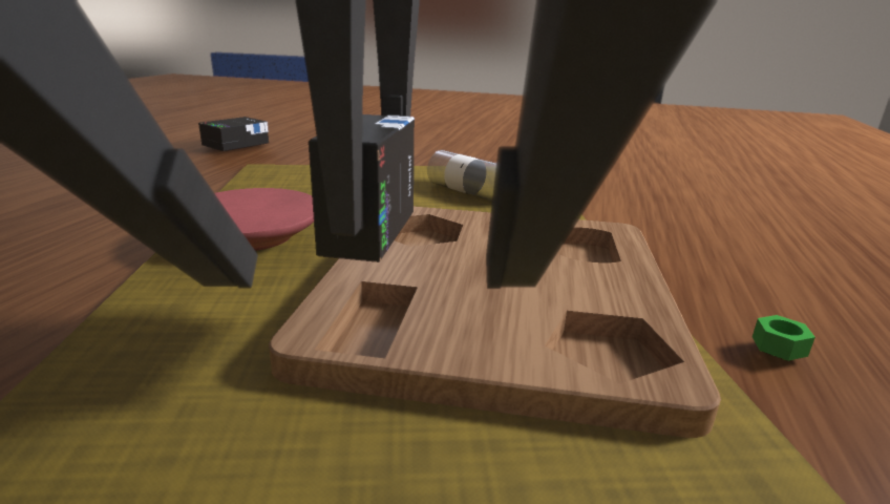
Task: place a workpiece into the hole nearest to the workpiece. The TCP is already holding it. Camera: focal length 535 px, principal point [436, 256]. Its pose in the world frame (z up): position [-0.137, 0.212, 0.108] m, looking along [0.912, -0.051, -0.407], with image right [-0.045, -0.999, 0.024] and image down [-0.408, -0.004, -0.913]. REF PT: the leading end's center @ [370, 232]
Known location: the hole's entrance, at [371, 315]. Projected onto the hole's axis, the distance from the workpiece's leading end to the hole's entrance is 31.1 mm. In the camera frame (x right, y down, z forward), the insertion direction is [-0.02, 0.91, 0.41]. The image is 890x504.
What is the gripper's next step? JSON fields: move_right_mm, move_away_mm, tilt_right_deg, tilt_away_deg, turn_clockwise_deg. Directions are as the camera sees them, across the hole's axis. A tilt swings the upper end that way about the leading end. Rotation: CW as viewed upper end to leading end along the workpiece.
{"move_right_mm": -0.2, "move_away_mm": -1.0, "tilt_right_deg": 0, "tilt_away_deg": 0, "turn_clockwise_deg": 0}
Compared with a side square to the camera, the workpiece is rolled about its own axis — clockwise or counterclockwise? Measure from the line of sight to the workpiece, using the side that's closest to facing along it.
Clockwise
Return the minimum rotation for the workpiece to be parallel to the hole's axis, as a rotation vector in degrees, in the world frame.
[0, 0, 0]
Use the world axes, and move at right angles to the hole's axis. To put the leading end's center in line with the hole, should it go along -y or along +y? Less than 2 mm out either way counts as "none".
none
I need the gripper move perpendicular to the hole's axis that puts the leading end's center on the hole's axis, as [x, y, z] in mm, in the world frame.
[-1.0, 0.1, 0.0]
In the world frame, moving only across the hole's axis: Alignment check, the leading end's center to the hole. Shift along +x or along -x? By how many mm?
-x, 1 mm
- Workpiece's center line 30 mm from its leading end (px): [367, 143]
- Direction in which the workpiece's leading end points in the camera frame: [-0.03, 0.92, 0.40]
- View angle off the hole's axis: 60°
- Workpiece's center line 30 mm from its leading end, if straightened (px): [367, 143]
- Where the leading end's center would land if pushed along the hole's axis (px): [372, 313]
